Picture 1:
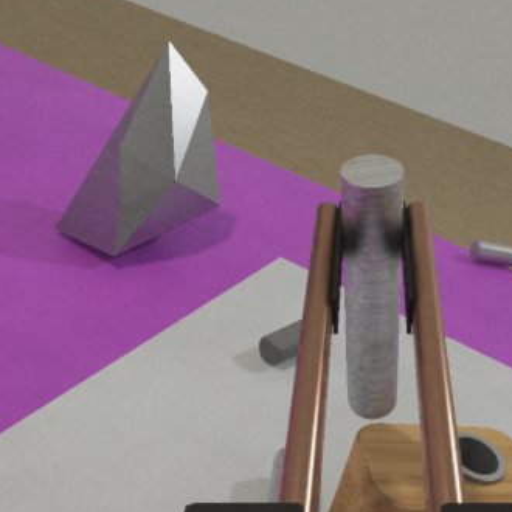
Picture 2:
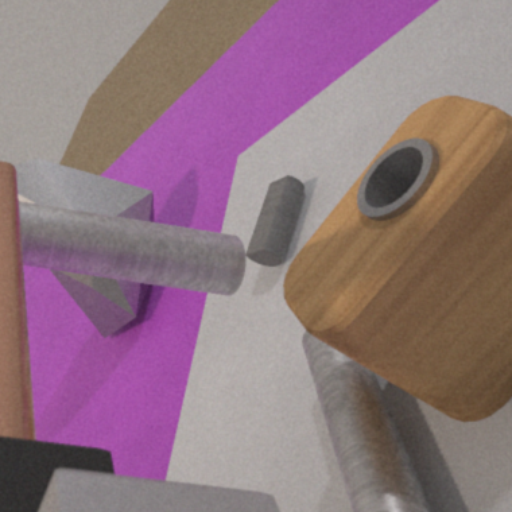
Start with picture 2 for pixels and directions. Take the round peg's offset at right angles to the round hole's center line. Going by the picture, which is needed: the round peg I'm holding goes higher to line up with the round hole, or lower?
higher
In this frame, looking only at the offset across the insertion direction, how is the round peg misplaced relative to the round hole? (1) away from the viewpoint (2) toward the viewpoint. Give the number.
1
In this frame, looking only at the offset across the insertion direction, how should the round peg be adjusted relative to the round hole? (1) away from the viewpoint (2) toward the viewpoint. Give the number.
2
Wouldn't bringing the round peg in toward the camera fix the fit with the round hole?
Yes
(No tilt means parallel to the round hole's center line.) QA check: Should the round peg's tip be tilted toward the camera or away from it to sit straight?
The tip should be tilted 7° toward the camera.
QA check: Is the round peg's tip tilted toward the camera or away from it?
The tip is tilted 7° away from the camera.
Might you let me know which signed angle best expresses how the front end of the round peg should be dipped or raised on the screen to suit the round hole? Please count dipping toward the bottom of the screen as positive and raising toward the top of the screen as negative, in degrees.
+20°
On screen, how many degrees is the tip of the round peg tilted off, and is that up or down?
20°, up
